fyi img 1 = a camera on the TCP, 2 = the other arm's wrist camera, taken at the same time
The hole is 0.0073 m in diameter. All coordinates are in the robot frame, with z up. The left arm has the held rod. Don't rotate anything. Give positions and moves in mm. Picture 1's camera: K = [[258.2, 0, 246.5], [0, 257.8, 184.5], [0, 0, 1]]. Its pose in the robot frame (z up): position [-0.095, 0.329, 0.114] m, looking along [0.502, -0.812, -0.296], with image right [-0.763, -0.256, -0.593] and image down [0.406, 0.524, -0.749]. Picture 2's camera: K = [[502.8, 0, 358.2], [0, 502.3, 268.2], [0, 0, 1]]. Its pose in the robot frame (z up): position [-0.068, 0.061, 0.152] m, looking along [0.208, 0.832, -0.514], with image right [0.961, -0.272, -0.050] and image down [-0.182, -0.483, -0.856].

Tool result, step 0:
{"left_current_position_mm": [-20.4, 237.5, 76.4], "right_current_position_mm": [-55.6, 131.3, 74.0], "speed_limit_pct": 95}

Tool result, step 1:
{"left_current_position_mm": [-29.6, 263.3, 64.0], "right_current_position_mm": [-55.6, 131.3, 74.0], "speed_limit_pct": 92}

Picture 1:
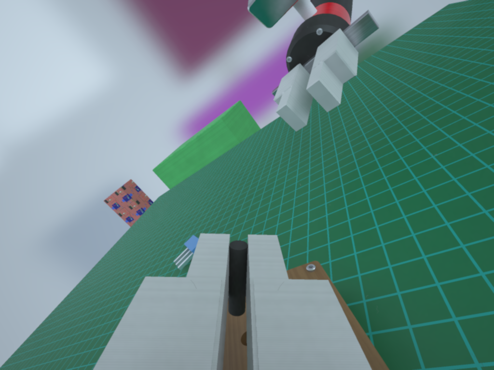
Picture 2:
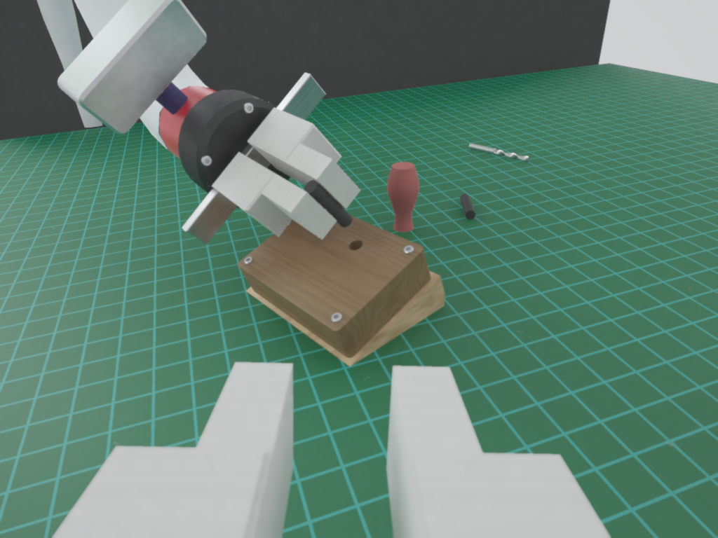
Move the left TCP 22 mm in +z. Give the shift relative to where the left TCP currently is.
[0.0, 0.0, 22.0]
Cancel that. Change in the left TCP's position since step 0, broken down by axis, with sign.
[-9.2, 25.8, -12.4]
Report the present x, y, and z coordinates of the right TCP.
[-55.6, 131.3, 74.0]
